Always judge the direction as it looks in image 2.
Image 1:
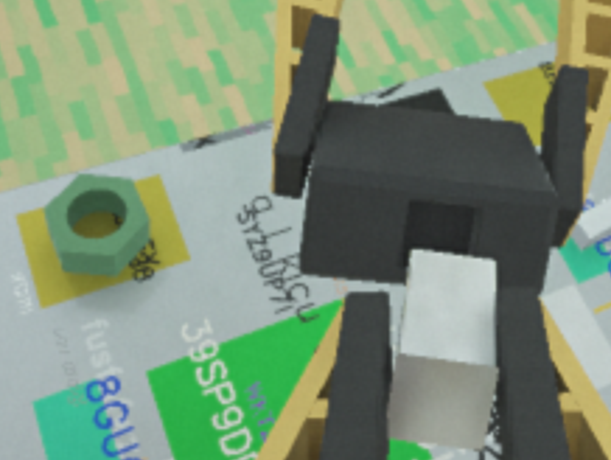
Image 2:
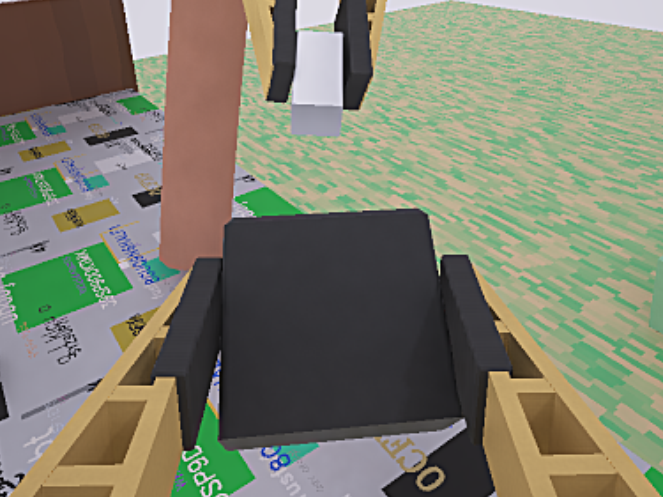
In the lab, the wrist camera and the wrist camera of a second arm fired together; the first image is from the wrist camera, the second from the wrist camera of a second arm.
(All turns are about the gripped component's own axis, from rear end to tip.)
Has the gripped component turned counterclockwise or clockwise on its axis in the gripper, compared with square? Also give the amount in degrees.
counterclockwise, 9°
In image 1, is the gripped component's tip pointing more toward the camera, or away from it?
away
